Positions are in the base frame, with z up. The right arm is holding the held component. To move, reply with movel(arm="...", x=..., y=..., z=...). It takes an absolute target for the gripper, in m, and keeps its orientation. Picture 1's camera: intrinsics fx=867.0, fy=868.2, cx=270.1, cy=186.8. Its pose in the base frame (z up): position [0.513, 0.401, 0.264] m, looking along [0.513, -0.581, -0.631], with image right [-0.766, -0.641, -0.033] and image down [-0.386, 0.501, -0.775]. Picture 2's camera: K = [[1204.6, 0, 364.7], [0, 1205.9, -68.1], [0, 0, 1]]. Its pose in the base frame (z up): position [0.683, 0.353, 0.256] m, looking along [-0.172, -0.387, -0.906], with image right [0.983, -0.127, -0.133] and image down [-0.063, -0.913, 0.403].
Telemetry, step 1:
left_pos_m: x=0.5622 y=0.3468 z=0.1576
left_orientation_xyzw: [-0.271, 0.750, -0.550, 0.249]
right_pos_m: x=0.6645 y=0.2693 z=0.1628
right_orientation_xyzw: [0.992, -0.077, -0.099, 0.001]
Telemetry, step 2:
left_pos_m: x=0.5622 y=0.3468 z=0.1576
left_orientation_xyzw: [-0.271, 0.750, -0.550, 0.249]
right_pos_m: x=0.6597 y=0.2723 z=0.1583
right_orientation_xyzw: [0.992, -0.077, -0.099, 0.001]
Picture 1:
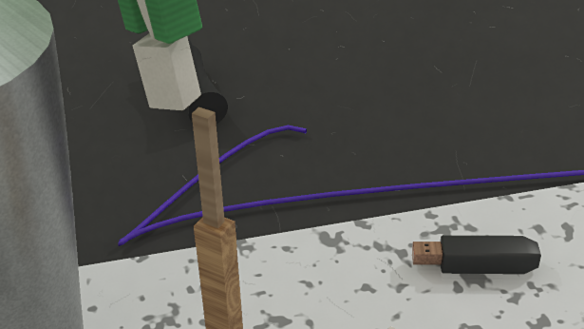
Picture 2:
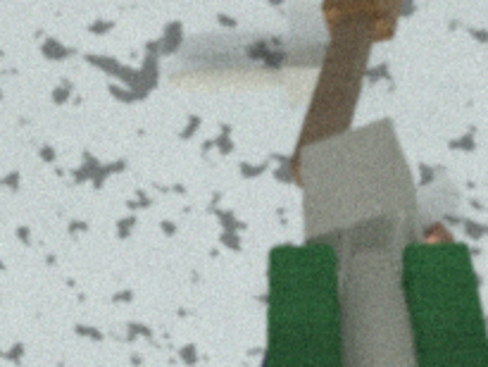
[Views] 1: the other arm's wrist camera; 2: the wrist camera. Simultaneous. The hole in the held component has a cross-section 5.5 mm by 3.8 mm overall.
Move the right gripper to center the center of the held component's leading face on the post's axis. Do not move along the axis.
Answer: movel(arm="right", x=0.6533, y=0.2689, z=0.1583)
